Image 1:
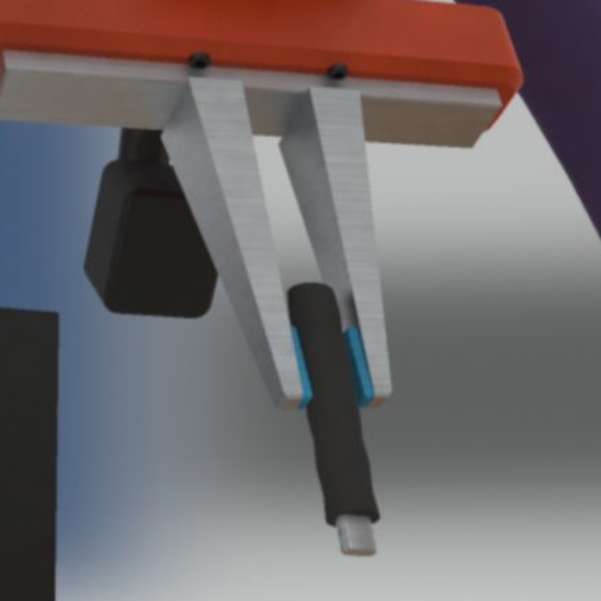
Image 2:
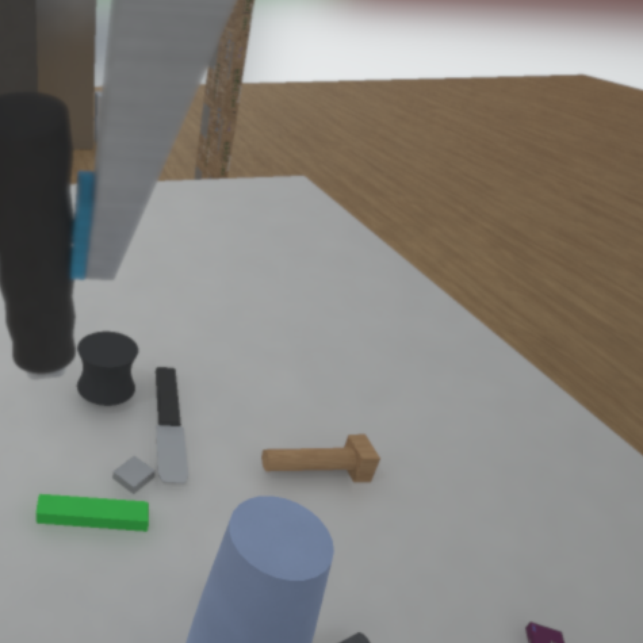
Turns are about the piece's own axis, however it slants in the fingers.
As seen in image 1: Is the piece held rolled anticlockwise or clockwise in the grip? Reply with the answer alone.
Clockwise
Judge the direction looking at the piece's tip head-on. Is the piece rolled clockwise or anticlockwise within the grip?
Clockwise
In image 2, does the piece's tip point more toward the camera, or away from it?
Away
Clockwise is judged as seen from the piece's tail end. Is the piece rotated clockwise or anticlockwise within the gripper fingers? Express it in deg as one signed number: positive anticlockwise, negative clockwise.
9
